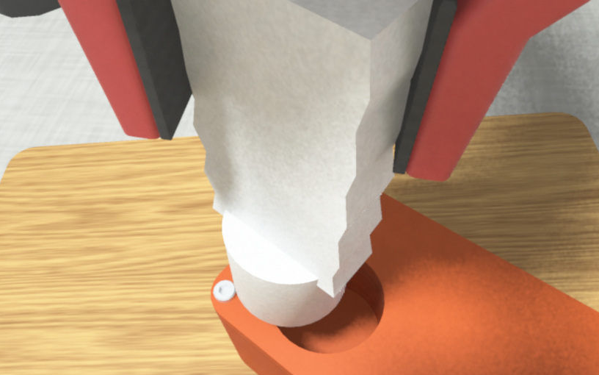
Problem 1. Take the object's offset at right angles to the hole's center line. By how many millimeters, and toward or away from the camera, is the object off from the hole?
6.2 mm away from the camera.

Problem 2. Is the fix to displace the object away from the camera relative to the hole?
No

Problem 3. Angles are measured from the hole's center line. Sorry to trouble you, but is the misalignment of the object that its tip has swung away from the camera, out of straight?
Yes

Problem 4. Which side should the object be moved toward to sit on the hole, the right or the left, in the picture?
right

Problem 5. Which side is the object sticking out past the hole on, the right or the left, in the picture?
left

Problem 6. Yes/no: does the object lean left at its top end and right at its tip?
no

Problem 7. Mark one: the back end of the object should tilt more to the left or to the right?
left

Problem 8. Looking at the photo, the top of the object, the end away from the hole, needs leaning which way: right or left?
left
